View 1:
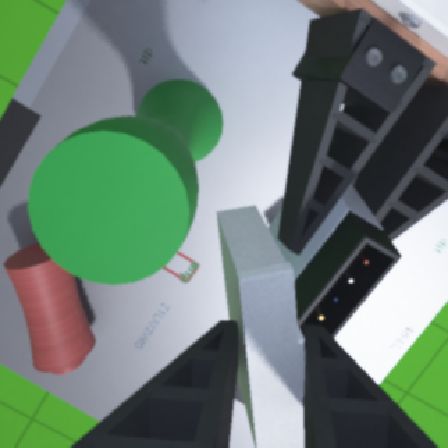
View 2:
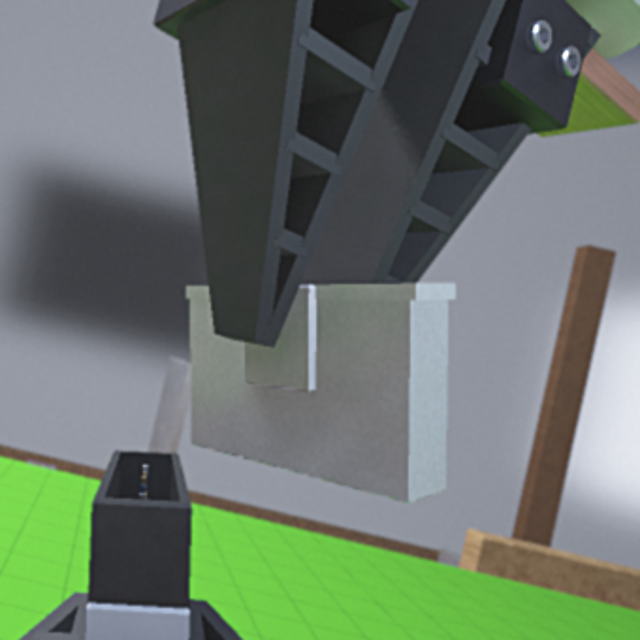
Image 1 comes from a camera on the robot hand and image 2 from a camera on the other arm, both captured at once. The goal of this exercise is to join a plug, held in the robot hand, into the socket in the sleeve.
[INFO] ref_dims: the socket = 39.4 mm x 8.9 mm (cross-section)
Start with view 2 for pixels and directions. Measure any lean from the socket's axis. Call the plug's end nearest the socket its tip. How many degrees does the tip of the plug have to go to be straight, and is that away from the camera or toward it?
6°, toward the camera
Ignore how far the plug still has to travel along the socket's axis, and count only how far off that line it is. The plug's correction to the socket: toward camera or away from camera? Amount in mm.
Toward camera, 5.5 mm.
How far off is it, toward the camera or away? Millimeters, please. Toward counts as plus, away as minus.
-5.5 mm
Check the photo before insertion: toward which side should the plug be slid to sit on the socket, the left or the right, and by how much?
The left, 22.6 mm
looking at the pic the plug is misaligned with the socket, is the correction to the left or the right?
to the left
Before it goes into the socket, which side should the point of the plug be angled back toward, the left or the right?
It should be angled back toward the left.
